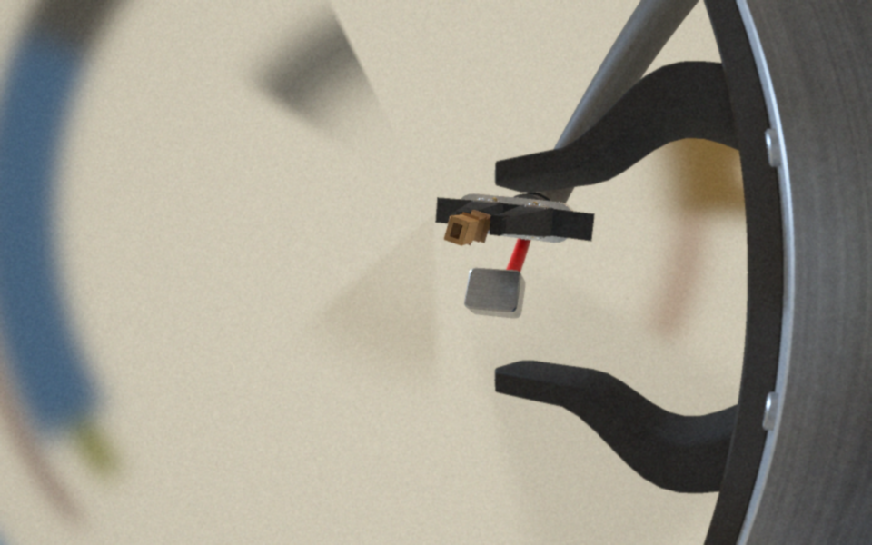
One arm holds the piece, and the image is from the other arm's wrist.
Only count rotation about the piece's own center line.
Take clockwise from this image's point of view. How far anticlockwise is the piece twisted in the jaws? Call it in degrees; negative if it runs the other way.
-12
